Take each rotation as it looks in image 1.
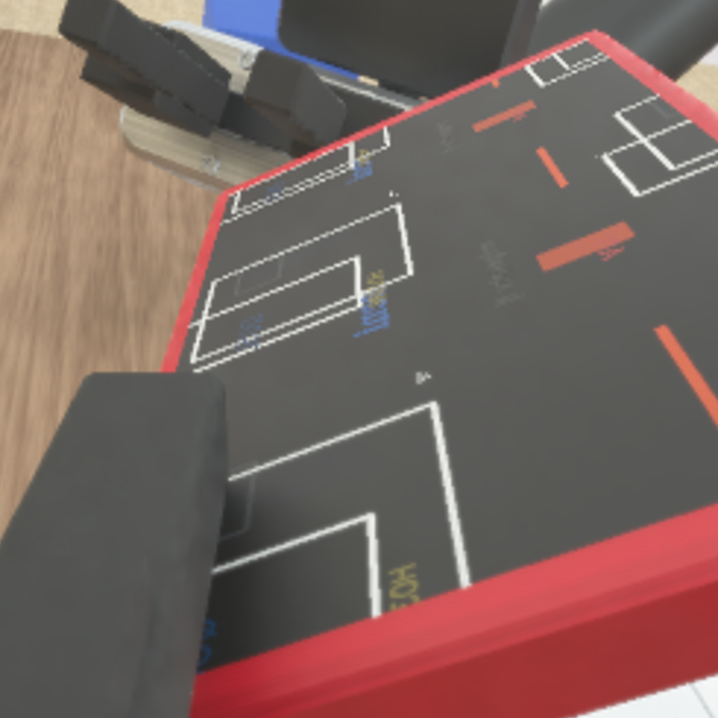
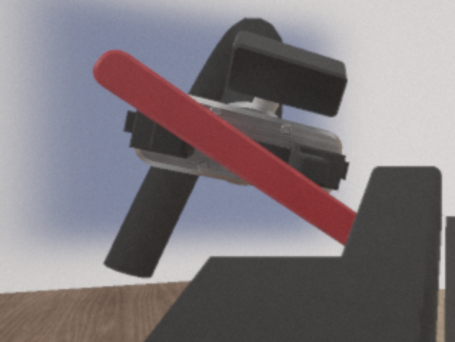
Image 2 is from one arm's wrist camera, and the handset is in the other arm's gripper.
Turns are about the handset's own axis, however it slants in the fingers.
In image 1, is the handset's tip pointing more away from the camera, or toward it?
Away
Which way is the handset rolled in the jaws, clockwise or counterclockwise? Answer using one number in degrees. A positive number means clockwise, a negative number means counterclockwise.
-23
